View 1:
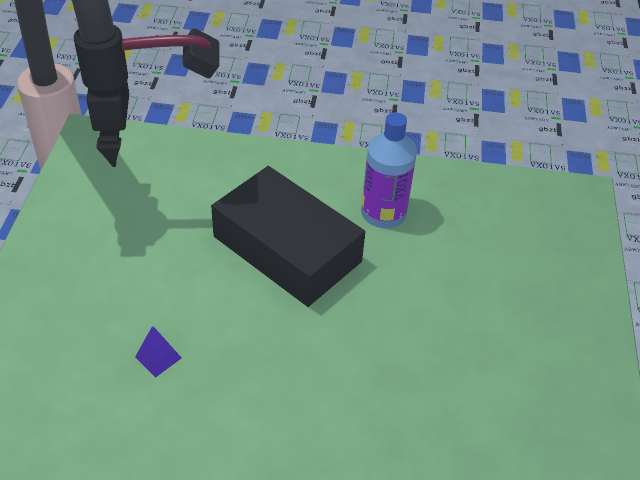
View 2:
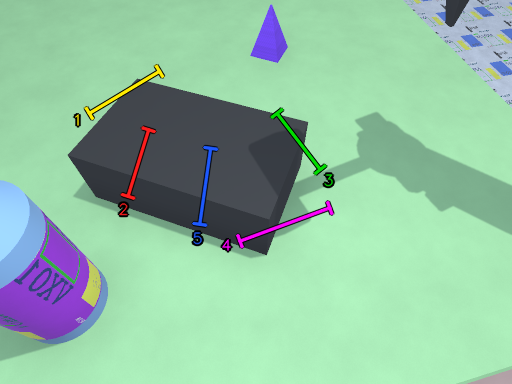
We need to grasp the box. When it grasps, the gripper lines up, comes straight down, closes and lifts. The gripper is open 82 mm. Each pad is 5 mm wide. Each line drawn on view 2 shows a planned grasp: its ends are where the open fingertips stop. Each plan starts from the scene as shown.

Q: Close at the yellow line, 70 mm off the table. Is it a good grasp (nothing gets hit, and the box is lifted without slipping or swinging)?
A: No

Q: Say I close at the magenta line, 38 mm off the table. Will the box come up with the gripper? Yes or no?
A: No
